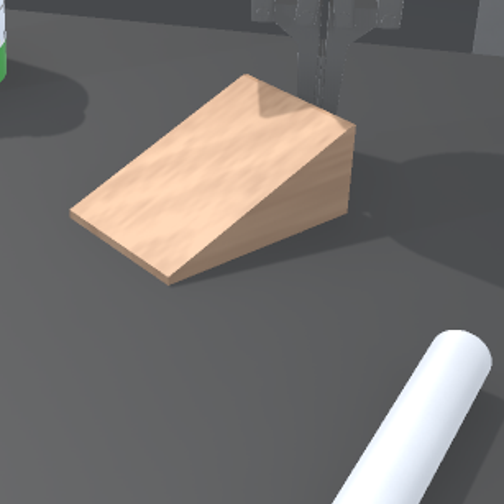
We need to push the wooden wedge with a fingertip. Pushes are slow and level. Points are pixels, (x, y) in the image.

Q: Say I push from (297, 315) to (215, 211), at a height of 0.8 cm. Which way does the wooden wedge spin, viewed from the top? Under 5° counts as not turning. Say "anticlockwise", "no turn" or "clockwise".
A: clockwise
